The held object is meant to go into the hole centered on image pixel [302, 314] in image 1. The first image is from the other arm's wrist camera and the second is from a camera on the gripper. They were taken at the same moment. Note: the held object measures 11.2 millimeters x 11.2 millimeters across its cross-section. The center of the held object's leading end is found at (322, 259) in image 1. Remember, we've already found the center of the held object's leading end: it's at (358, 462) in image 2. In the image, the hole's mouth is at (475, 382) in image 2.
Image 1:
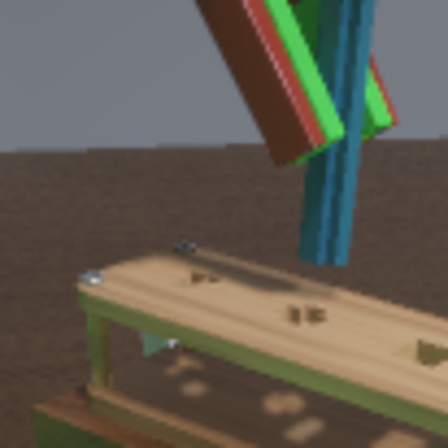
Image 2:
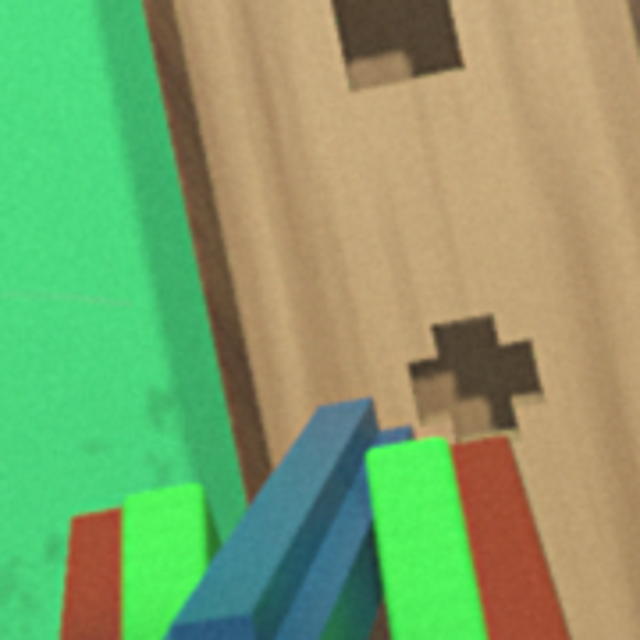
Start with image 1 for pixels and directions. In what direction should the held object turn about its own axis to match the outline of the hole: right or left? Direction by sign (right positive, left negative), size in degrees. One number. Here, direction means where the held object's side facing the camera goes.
0
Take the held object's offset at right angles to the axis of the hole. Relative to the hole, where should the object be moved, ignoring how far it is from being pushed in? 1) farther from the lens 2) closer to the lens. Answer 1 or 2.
2
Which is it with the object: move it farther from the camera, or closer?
Move it closer to the camera, 11.4 mm.
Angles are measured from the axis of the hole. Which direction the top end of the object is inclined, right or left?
It is inclined to the right.
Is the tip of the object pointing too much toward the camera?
Yes
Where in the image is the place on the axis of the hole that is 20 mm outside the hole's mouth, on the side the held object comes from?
(302, 233)
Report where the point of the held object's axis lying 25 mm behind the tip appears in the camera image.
(333, 155)
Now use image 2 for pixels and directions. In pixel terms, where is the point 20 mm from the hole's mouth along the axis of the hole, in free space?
(486, 429)
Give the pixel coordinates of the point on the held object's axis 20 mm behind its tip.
(328, 522)
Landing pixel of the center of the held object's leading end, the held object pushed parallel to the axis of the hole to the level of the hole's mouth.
(360, 437)
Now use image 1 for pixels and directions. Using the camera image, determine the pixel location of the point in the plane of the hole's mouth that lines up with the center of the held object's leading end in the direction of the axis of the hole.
(322, 298)
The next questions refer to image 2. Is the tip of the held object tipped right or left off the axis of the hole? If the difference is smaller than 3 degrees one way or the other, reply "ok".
right
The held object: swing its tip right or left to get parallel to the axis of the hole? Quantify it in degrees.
left, 6 degrees
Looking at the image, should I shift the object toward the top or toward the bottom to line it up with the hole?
Shift it toward the top of the image.
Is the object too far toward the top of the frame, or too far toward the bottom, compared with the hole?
Too far toward the bottom
